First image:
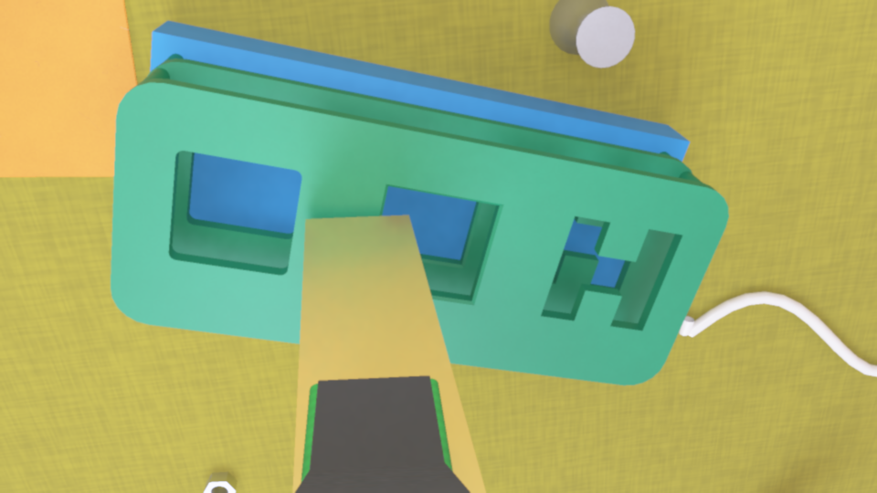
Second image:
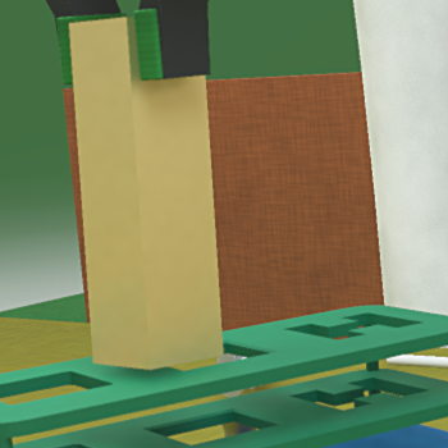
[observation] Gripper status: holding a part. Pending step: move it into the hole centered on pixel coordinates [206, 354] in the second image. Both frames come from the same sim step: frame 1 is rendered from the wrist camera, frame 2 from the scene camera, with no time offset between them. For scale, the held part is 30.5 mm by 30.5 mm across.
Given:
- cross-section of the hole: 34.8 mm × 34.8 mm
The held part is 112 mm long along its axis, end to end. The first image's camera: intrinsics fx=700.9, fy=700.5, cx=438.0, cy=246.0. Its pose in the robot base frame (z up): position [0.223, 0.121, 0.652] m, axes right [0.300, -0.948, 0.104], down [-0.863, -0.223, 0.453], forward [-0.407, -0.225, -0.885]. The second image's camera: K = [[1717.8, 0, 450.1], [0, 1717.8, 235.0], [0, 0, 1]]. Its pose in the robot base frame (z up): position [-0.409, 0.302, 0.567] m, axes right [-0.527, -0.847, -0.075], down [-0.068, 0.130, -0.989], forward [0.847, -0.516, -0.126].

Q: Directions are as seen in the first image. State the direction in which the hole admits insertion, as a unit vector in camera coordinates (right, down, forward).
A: [-0.10, -0.45, 0.89]
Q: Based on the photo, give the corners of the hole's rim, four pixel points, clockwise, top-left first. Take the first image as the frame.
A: (388, 187), (500, 206), (472, 302), (367, 287)
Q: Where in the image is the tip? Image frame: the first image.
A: (359, 262)
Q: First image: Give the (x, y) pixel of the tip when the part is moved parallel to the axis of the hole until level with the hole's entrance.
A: (359, 257)
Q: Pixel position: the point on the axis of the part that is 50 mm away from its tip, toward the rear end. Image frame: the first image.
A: (369, 357)
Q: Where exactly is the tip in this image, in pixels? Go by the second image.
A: (158, 359)
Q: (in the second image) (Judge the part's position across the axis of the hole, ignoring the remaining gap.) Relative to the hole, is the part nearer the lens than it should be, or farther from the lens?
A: Nearer
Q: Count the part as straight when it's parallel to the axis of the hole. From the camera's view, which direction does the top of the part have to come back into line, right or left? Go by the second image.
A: Left
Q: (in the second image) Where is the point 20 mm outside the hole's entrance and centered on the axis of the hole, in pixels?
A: (201, 297)
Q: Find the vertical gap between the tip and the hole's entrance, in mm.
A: 3.2 mm
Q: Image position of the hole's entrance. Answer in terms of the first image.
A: (432, 247)
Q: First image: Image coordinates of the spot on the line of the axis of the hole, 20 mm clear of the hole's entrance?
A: (439, 279)
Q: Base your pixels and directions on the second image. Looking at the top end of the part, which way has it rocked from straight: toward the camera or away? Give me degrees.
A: Away from the camera, 2°
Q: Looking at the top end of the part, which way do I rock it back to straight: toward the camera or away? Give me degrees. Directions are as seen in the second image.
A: Toward the camera, 2°
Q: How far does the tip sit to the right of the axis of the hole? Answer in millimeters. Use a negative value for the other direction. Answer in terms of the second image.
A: -16.1
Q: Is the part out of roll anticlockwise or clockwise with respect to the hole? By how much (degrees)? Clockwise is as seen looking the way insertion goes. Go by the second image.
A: Anticlockwise, 12°
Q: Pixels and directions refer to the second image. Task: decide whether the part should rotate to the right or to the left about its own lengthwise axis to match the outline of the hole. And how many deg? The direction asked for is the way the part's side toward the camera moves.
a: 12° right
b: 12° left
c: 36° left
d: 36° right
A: b
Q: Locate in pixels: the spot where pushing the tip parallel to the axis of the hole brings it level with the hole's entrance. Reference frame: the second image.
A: (159, 368)
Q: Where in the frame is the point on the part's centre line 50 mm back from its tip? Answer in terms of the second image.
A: (148, 209)
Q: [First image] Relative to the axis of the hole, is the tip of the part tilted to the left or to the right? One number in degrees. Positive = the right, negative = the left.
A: -3
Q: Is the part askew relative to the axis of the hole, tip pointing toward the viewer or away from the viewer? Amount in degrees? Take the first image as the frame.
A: 0°
